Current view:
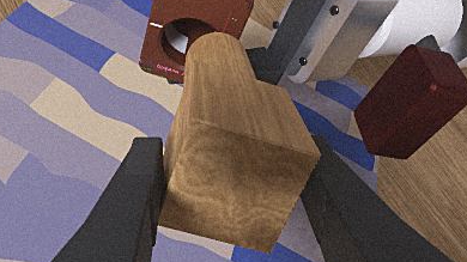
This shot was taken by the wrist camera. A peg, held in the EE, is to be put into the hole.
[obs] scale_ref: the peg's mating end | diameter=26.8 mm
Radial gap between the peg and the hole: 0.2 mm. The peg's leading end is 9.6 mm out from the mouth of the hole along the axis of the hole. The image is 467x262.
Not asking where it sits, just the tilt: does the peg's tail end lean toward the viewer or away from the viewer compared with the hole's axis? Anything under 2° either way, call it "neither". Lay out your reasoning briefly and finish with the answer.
If it were straight, the peg would be seen about 39° from end-on
It's seen about 18° from end-on
Its tail end leans 39 - 18 = 21° toward the viewer, so its tip points away from the viewer
=> Toward
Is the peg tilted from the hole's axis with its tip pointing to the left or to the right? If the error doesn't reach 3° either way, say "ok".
Left
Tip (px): [216, 62]
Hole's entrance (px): [190, 46]
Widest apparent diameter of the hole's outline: 61 px
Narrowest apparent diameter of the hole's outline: 48 px
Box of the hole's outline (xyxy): [160, 20, 220, 69]
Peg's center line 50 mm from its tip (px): [223, 112]
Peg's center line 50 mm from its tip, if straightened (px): [203, 155]
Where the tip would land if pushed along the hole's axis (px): [218, 49]
